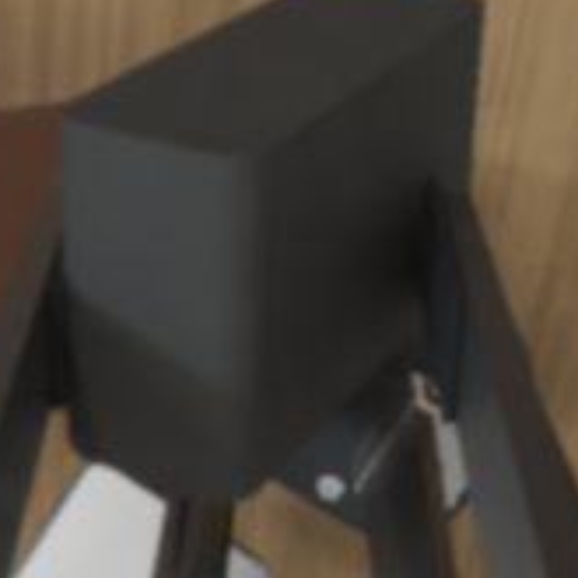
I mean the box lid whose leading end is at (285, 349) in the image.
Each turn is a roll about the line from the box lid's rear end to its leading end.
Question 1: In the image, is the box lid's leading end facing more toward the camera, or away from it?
Away
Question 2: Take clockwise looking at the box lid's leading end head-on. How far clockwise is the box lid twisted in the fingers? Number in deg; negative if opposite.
-28
